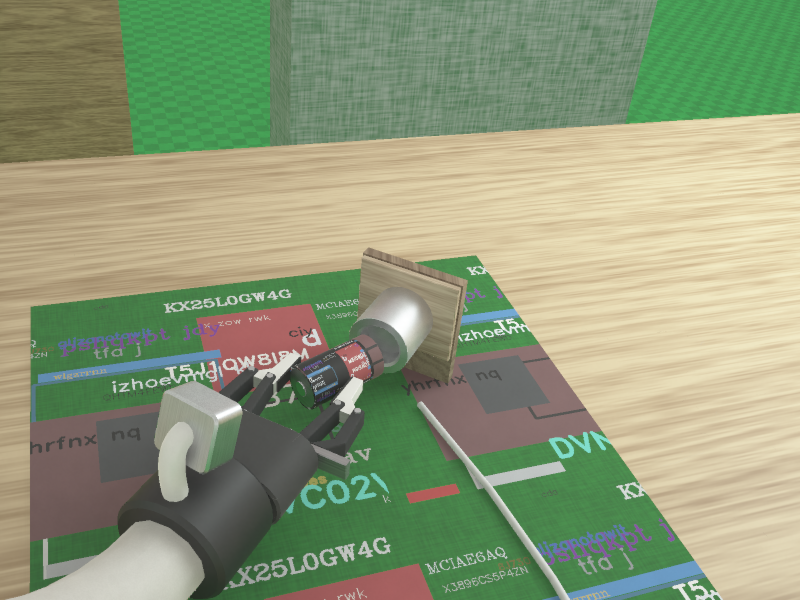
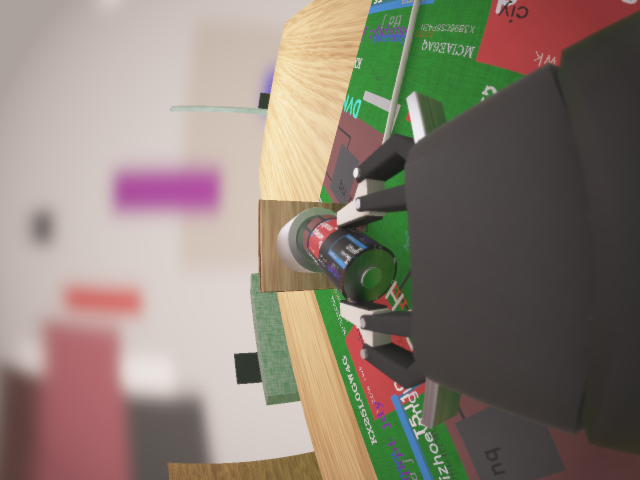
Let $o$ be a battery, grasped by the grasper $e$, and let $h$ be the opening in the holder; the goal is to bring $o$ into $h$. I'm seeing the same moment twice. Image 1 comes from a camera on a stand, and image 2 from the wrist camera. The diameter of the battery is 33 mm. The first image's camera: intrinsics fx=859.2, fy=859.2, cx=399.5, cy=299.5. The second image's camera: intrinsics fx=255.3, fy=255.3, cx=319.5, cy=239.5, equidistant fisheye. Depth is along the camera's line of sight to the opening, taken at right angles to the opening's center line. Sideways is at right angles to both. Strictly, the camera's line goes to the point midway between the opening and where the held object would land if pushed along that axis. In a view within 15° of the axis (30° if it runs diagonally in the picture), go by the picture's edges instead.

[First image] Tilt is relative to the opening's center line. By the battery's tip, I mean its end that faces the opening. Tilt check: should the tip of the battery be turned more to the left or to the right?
left
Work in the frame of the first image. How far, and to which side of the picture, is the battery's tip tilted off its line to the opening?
21.6° to the right
